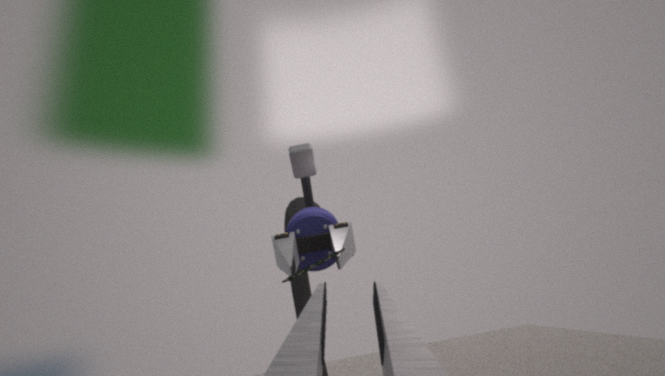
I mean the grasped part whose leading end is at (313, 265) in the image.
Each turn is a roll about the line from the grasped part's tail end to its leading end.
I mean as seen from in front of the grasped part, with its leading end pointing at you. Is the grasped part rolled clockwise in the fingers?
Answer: No

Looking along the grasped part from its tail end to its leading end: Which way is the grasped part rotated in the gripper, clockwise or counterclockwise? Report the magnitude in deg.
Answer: 17° clockwise

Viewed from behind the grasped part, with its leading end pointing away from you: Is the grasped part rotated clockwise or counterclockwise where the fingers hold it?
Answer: Clockwise

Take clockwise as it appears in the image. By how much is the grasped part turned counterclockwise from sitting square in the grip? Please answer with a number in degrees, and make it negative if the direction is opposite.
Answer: 17
